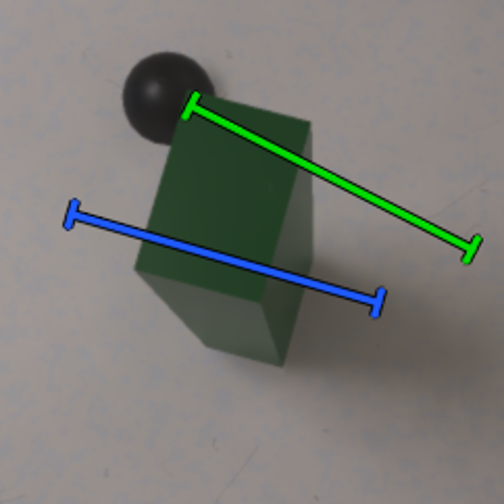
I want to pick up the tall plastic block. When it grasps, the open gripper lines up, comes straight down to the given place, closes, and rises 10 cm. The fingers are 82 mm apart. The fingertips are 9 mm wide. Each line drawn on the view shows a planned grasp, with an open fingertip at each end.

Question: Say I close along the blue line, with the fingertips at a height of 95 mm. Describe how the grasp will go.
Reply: It's held firmly, and lifts cleanly.
